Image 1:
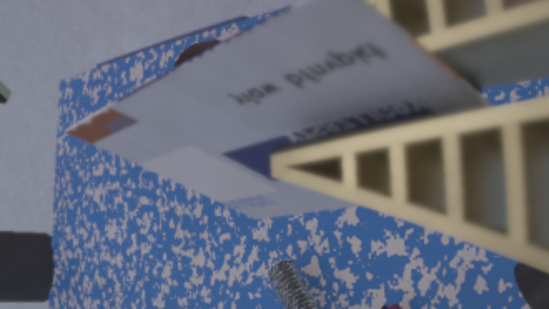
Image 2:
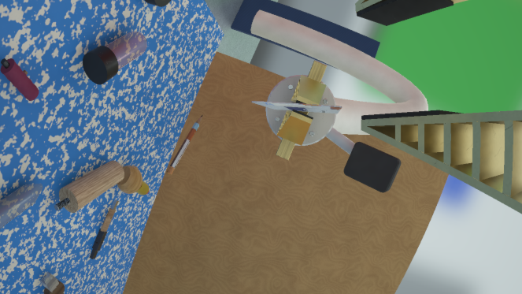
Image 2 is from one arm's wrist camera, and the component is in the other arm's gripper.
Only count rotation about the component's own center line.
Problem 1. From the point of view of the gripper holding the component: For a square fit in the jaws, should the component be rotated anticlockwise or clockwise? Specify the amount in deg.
anticlockwise, 19 deg
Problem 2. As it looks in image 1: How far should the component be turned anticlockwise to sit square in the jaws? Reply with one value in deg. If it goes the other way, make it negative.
19
